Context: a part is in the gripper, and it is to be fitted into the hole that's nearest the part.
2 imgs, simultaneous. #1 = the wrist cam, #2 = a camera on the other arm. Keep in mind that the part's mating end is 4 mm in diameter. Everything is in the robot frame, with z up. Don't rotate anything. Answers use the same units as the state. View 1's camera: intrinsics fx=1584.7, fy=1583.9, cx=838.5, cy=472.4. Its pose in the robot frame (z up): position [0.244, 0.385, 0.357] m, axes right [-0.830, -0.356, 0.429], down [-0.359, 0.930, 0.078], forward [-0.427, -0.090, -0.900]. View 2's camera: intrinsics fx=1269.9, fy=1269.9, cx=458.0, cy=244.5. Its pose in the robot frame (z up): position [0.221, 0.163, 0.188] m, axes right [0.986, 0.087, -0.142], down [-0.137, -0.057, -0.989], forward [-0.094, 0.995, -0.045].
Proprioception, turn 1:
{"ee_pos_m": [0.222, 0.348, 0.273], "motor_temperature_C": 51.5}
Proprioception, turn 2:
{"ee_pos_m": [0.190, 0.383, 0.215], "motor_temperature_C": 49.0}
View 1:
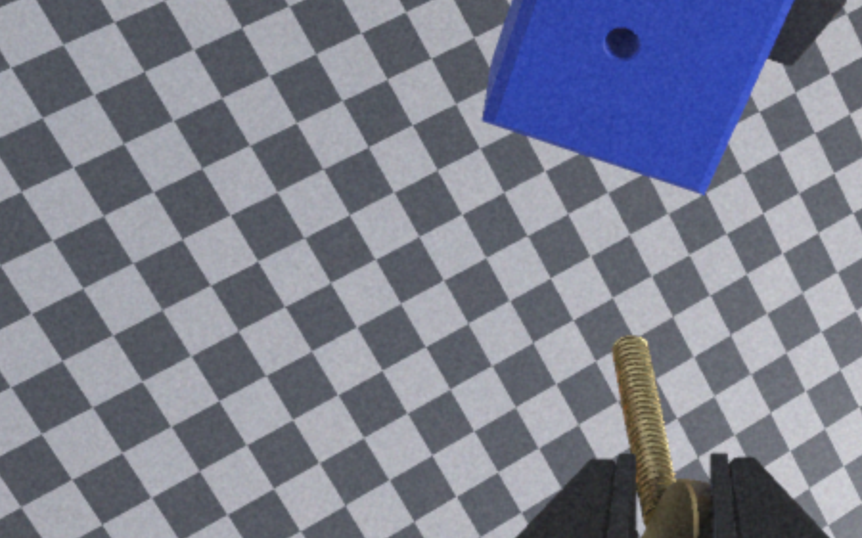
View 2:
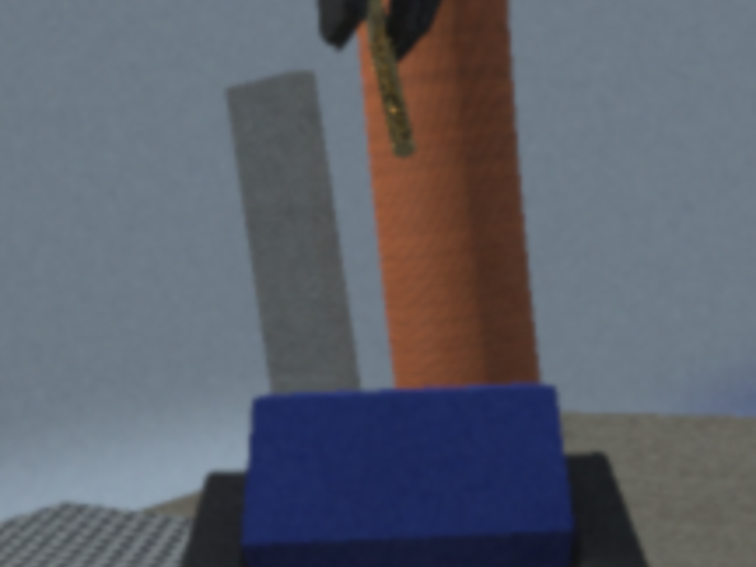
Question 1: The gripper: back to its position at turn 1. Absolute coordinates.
[0.222, 0.348, 0.273]
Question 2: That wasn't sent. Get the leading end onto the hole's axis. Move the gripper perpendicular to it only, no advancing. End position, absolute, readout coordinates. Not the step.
[0.193, 0.383, 0.215]
